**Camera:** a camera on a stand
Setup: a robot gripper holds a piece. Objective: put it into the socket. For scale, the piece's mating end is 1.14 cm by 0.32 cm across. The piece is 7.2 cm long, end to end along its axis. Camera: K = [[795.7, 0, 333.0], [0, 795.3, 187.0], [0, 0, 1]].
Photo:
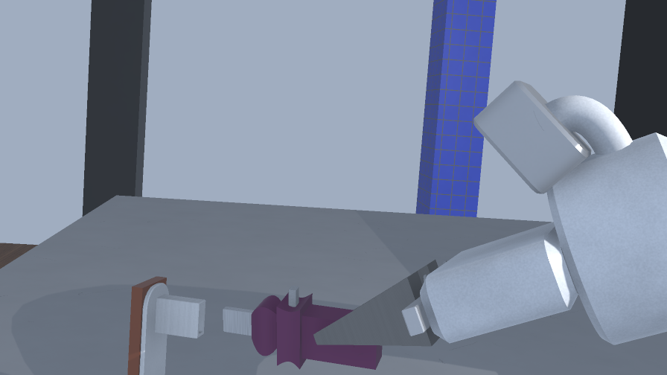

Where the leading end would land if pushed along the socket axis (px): (201, 315)
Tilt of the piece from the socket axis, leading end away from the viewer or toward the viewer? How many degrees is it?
Away, 2 degrees
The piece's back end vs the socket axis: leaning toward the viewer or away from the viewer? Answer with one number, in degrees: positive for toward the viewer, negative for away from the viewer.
2
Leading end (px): (224, 318)
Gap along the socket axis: 11.0 mm
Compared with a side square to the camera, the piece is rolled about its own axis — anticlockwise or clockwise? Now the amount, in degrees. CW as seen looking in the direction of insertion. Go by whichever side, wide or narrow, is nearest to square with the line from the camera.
Anticlockwise, 28 degrees
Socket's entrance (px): (201, 319)
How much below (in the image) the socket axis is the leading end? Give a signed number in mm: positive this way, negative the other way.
-1.5
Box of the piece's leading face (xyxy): [222, 306, 226, 331]
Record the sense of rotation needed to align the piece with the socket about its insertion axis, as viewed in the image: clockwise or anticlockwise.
clockwise
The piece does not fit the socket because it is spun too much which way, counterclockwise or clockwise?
counterclockwise
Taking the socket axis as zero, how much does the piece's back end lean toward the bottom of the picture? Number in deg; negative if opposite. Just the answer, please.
0
